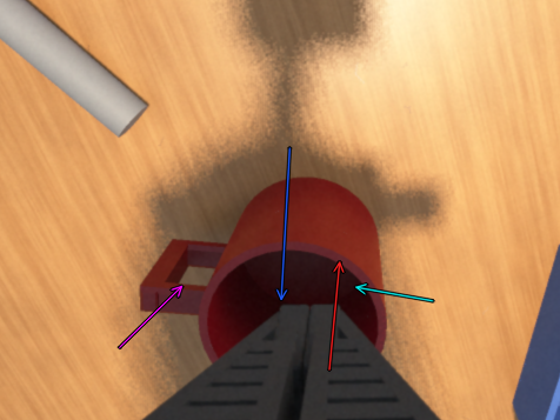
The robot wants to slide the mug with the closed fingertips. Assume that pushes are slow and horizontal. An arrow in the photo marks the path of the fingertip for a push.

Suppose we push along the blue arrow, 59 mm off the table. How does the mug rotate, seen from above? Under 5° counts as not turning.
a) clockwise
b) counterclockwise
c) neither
c
